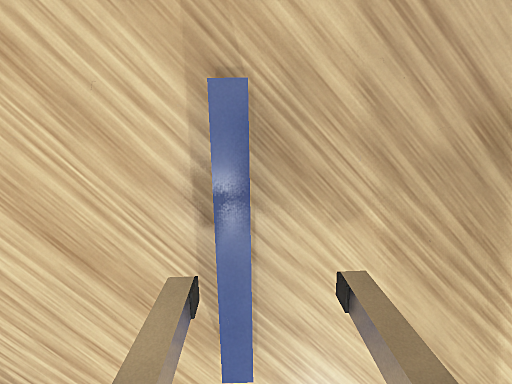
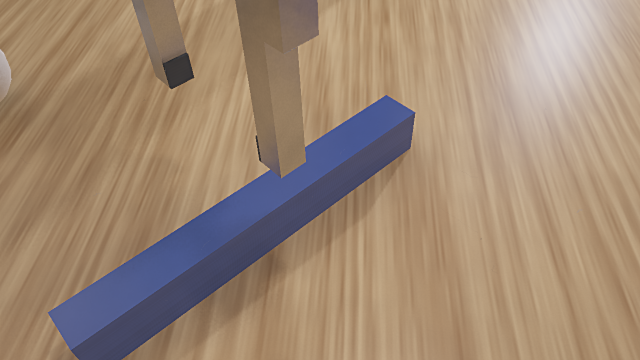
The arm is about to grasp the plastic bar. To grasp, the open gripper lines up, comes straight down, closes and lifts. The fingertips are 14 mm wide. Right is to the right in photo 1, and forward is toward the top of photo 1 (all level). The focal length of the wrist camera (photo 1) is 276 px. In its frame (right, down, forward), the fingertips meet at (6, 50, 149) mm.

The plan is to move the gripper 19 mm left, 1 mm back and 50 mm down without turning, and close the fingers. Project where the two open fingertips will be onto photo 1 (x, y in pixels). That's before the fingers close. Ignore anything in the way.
(184, 249) and (288, 246)

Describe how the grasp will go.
It's held firmly, and lifts cleanly.

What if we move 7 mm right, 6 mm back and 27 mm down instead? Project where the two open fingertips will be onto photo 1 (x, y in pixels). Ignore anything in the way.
(218, 271) and (333, 267)

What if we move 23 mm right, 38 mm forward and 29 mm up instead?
(239, 242) and (419, 237)

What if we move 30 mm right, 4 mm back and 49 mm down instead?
(253, 253) and (355, 250)

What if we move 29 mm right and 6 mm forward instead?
(253, 276) and (390, 271)
